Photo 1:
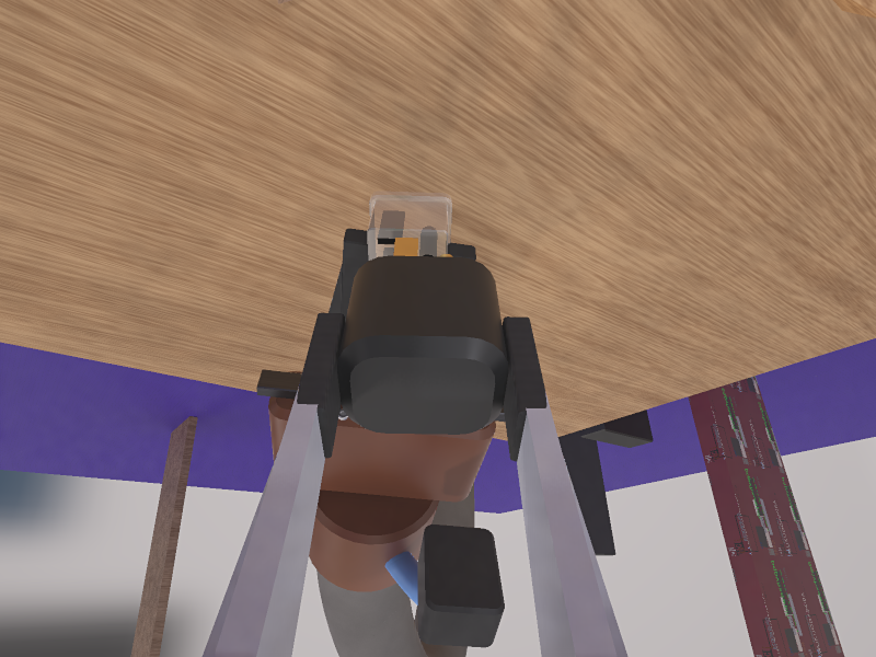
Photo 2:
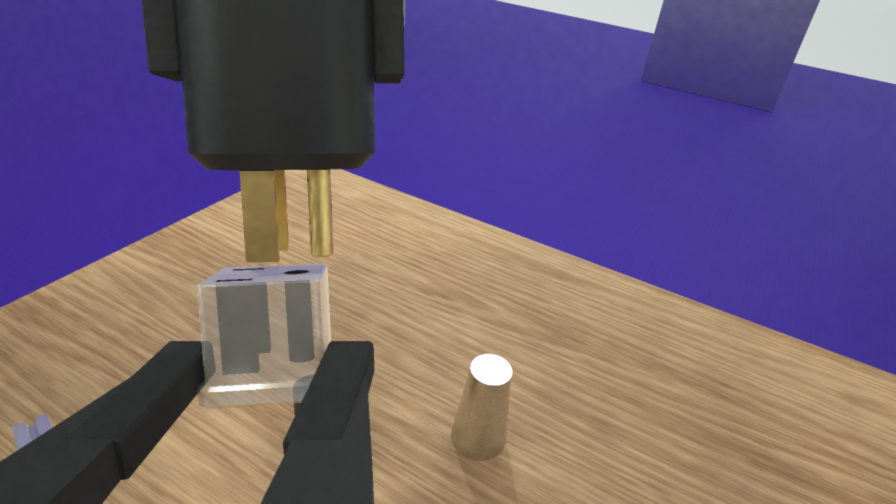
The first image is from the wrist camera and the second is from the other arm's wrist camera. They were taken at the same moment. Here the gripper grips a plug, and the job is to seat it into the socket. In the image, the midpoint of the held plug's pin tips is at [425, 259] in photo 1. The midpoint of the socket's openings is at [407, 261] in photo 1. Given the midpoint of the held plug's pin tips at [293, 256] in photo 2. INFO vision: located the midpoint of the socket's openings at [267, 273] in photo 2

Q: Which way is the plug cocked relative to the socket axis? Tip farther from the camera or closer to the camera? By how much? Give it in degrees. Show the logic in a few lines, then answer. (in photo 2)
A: If it were straight, the plug would be seen about 82° from end-on
It's seen about 79° from end-on
Its back end leans 82 - 79 = 3° closer to the camera, so its tip points farther from the camera
So: Farther, 3°

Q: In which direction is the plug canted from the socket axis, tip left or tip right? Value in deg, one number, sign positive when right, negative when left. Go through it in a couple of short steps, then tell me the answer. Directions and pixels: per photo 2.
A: Tip at [293, 256]
30 mm back along its center line: [286, 110]
If it were straight, that would be at [285, 110]
The difference has a component of 0.9 px right
At about 5.12 px/mm, that's 0.9 / 5.12 = 0.2 mm
Its back end leans asin(0.2 / 30) = 0° that way
So: 0

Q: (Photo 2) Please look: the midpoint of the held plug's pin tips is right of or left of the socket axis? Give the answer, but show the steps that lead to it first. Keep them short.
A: Tip at [293, 256], socket at [267, 273]
Gap along the axis ≈ 3.0 mm
Pushed straight in, it lands at [294, 270]
Its miss has a component of 27.4 px right
Scale that way ≈ 4.98 px/mm
Offset = 27.4 / 4.98 = 5.5 mm
So: Right

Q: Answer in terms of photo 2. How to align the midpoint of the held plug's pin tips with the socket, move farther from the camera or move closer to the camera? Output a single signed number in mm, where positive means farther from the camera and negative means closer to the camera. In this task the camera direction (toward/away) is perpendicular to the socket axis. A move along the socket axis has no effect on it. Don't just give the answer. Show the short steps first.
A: Photo 2: tip at [293, 256], socket at [267, 273]
Photo 1: tip at [425, 259], socket at [407, 261]
Let g be the gap along the axis, d the offset away from photo 2's camera, and s the offset to the right in photo 2
s ≈ 5.5 mm
In photo 2 it looks 3.2 mm out along the axis: 0.99 g + 0.16 d = 3.2
In photo 1 it looks -1.2 mm out along the axis: 0.49 g - 0.84 d - 0.22 s = -1.2
Solving: g = 3.0 mm, d = 1.7 mm
So: -1.7
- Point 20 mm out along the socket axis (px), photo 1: [403, 299]
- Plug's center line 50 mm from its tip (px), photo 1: [422, 384]
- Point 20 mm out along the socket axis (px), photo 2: [260, 175]
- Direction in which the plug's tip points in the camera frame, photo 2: [0.00, 0.98, 0.19]
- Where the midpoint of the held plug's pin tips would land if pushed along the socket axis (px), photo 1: [425, 254]
